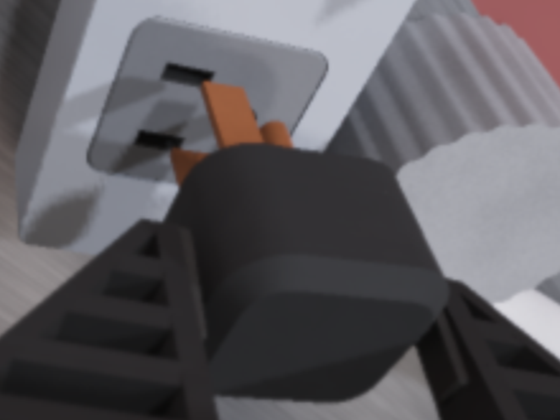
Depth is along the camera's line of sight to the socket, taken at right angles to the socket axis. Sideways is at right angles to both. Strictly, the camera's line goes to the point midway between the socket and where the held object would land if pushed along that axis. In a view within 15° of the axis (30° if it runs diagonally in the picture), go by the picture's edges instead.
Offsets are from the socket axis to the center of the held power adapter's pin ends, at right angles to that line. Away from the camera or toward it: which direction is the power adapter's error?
Toward the camera.
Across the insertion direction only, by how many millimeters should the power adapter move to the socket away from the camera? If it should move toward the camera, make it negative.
+1.4 mm
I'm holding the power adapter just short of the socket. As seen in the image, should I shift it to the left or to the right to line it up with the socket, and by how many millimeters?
To the left, 4.3 mm
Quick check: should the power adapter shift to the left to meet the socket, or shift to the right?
It should shift to the left.
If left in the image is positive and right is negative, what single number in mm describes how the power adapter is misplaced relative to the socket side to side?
-4.3 mm
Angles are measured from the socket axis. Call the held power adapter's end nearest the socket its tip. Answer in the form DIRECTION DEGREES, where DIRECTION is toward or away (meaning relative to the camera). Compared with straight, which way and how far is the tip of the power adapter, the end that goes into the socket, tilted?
toward 3.6
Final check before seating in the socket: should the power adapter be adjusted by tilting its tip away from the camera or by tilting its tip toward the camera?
It should be adjusted by tilting its tip 3.6° away from the camera.
